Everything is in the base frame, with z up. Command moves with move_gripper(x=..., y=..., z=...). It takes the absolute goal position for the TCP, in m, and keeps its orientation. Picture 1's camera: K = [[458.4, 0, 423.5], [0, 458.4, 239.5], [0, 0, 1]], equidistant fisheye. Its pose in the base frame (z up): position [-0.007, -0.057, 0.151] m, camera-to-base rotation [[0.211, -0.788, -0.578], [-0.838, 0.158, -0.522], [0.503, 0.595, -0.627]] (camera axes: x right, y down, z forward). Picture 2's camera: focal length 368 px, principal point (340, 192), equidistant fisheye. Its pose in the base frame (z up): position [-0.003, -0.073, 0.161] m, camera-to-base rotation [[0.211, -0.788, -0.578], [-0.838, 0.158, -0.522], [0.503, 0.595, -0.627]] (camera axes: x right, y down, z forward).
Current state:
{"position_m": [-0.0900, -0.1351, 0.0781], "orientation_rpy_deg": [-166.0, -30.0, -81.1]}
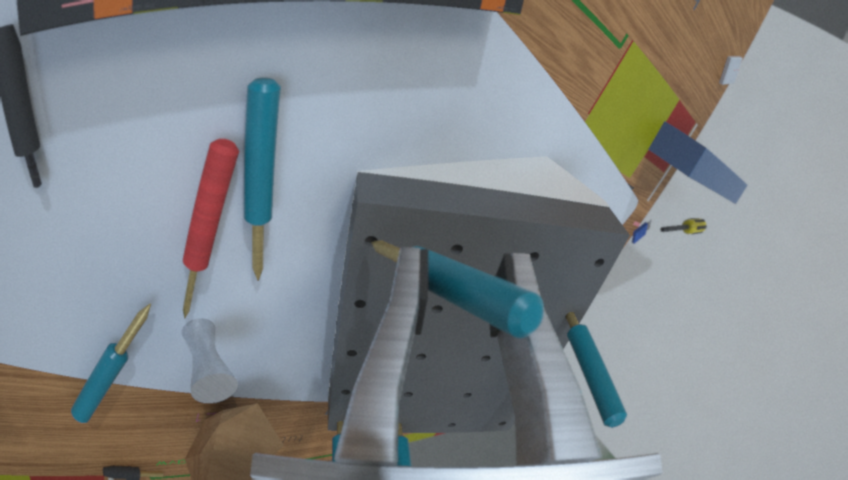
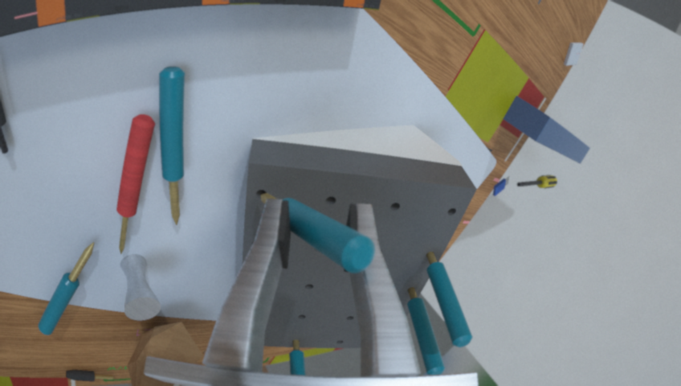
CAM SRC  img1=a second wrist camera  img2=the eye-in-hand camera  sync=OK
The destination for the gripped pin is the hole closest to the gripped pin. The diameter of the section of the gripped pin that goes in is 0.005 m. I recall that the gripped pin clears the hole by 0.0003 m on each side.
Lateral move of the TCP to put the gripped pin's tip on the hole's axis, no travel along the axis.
move_gripper(x=-0.0932, y=-0.1353, z=0.0782)
